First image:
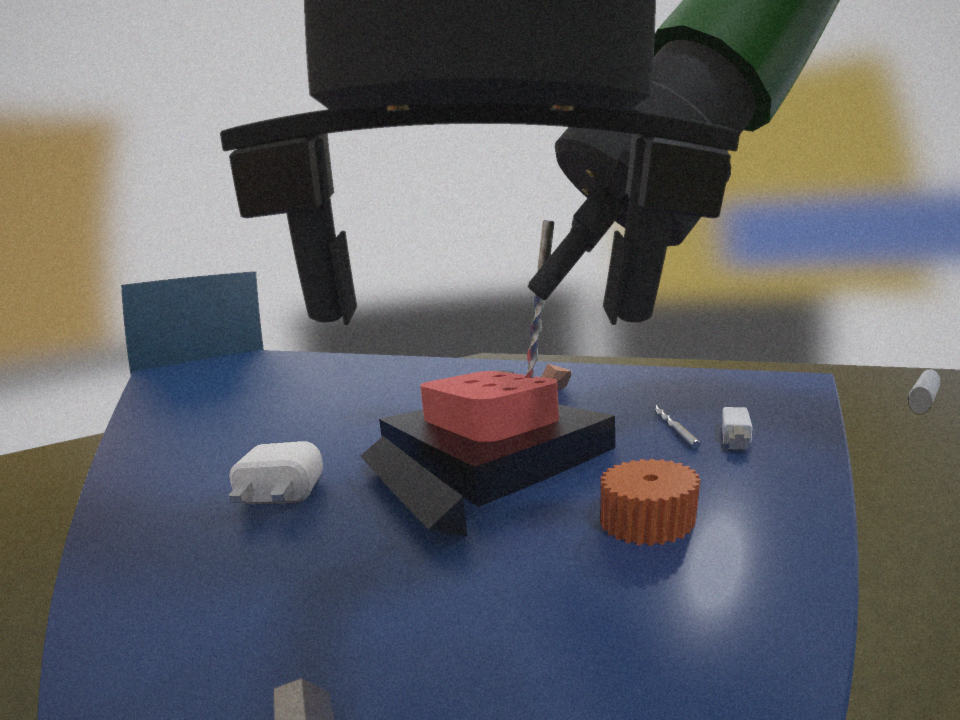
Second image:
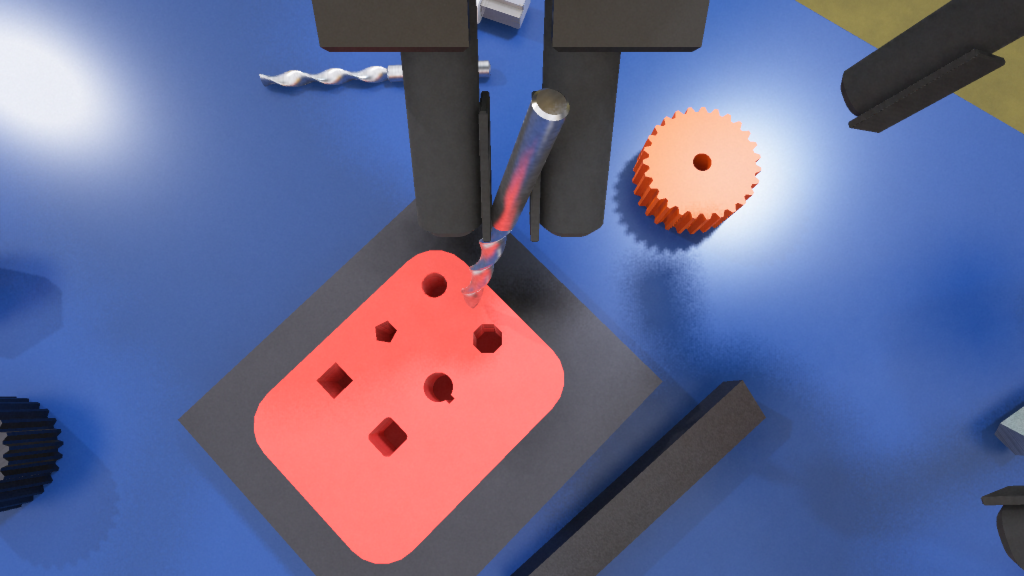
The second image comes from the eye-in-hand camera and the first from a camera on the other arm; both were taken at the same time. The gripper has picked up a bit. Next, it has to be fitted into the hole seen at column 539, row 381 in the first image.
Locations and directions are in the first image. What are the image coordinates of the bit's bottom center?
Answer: (529, 377)

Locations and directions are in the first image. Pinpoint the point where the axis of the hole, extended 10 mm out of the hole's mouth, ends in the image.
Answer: (538, 363)

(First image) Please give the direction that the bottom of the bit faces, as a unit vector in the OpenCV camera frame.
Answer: [-0.08, 0.93, 0.37]

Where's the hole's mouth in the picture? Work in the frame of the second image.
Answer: (434, 284)

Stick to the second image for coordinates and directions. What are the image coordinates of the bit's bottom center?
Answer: (469, 298)

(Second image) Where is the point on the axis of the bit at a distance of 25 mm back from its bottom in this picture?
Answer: (485, 259)

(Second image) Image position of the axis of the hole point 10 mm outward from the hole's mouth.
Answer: (429, 277)

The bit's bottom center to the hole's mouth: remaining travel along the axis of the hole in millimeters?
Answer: 4.7 mm

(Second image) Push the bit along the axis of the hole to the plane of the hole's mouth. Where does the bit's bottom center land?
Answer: (470, 301)

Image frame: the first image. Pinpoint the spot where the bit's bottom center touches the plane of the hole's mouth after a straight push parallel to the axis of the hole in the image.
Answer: (530, 386)

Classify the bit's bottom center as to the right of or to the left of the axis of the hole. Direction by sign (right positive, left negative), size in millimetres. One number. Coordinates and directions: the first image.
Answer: -5.2

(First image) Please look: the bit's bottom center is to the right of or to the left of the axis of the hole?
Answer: Left

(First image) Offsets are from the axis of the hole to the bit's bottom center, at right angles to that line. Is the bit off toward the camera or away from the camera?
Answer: toward the camera

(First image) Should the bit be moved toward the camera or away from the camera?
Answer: away from the camera

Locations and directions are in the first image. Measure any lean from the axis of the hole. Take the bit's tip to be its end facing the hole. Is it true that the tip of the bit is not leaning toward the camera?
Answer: Yes

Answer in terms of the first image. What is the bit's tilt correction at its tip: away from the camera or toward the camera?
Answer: The tip needs 13.1° toward the camera.

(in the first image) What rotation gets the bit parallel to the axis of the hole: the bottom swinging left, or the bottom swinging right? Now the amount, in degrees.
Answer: 11.0 degrees right

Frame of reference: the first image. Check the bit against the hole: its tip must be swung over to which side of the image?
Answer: Right

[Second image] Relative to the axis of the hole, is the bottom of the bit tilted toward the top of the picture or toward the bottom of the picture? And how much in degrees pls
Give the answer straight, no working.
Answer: 11.8 degrees down

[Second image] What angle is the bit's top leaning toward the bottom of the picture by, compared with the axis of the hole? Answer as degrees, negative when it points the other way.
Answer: -11.8
